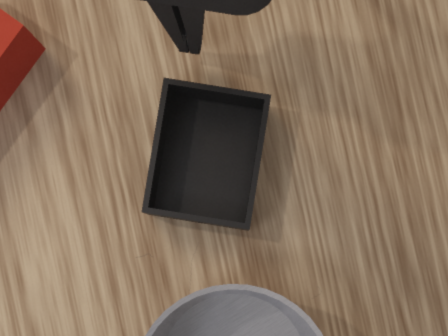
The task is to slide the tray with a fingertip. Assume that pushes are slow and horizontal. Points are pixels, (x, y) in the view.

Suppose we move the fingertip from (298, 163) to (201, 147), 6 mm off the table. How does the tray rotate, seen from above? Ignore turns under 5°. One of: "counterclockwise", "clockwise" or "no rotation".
counterclockwise
